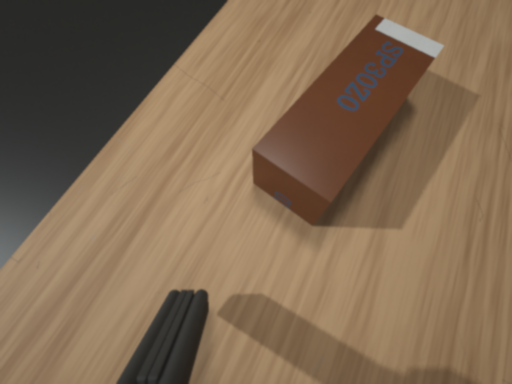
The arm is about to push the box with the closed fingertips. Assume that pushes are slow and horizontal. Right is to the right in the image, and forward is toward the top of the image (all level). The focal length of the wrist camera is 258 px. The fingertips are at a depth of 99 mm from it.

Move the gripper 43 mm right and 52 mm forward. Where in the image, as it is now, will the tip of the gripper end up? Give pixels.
(293, 179)

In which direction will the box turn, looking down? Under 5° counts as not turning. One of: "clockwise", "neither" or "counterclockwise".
neither

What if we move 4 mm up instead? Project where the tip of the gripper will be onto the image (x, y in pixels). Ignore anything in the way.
(186, 302)

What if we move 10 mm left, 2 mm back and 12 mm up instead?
(150, 309)

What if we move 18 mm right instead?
(234, 302)

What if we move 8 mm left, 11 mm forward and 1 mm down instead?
(172, 272)

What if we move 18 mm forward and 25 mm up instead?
(175, 243)
